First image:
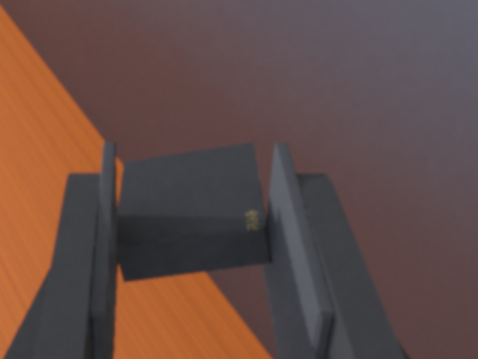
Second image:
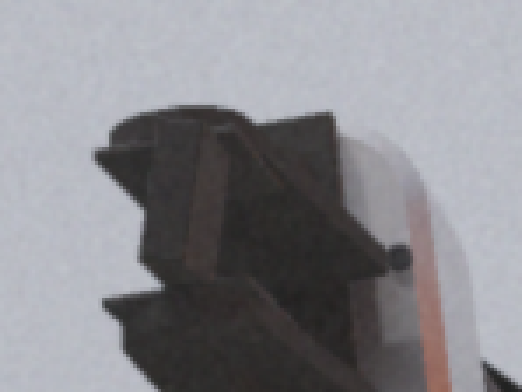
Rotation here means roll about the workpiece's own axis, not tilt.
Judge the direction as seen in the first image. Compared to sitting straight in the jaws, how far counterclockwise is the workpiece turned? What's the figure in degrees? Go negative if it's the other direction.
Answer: +13
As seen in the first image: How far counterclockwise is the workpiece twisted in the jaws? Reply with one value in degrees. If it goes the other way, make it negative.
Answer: +13
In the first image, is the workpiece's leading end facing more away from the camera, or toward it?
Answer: away
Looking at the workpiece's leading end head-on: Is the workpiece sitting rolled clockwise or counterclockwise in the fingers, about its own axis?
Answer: clockwise
